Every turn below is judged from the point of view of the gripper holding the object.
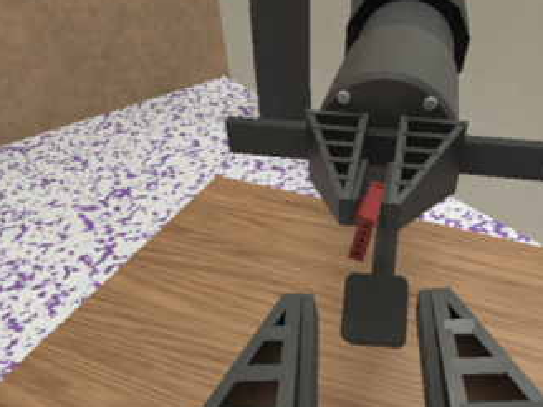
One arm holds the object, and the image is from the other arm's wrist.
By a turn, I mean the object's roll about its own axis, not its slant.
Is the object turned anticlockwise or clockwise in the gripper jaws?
Anticlockwise
